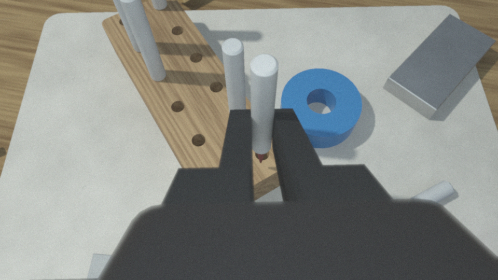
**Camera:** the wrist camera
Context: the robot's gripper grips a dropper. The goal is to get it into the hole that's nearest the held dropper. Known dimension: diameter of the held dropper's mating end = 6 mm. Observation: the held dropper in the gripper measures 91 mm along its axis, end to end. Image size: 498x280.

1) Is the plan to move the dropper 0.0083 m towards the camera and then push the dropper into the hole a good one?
No. That move goes the wrong way. Move the dropper 0.0083 m away from the camera. Then guide it straight in.
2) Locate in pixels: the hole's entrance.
(262, 153)
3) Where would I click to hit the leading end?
(260, 162)
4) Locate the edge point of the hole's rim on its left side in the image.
(255, 153)
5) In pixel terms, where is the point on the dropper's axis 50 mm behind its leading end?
(262, 119)
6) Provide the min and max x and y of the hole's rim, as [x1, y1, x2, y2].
[255, 147, 269, 160]
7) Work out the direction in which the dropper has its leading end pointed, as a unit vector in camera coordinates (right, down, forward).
[0.01, 0.44, 0.90]
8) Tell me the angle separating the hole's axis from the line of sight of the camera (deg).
24°
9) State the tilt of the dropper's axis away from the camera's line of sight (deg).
23°
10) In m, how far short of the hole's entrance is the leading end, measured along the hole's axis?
0.0069 m
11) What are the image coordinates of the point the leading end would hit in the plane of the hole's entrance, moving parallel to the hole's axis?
(260, 166)
